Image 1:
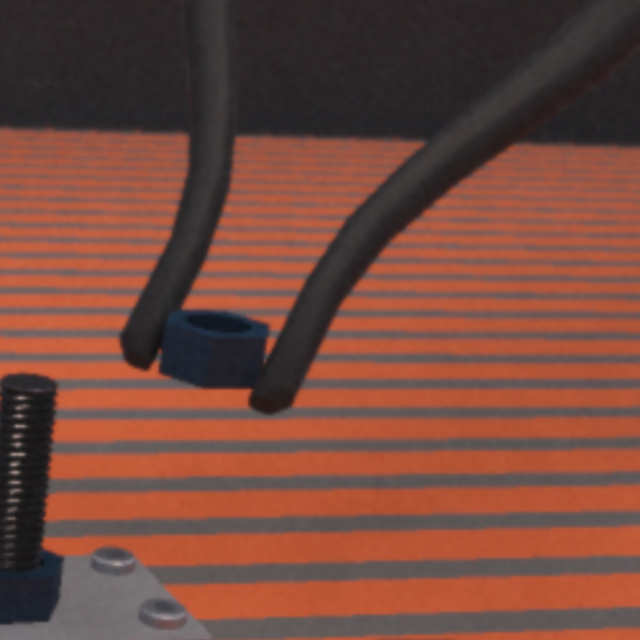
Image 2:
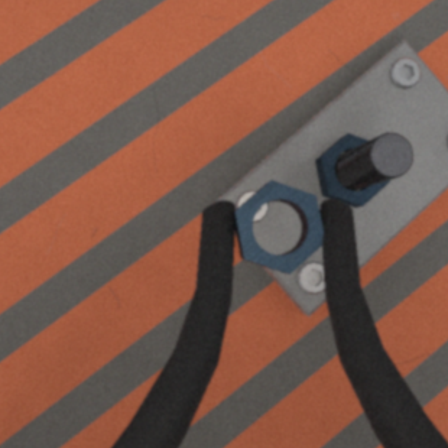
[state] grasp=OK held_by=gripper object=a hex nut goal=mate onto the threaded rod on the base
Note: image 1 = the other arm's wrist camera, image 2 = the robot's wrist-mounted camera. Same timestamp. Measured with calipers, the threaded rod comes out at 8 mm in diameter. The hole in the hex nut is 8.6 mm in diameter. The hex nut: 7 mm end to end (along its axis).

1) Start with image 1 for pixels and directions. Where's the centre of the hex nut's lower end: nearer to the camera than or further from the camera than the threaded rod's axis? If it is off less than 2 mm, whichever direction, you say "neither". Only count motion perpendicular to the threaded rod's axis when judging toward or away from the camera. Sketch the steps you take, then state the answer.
Image 1: leading end at (209, 374), threaded rod at (28, 381)
Image 2: leading end at (275, 228), threaded rod at (392, 154)
Let g be the gap along the axis, d the offset away from image 1's camera, and s the offset to the right in image 1
s ≈ 23.1 mm
In image 1 it looks 2.7 mm out along the axis: 0.96 g + 0.28 d - 0.02 s = 2.7
In image 2 it looks 4.0 mm across the axis (down is positive): 1.0 d - 0.07 s = 4.0
Solving: g = 1.7 mm, d = 5.6 mm
Final answer: Further
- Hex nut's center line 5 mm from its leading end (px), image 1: (216, 337)
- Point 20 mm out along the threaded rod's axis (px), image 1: (43, 224)
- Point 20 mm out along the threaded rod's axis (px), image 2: (431, 139)
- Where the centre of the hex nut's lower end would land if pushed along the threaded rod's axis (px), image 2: (273, 228)
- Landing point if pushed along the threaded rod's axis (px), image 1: (208, 386)
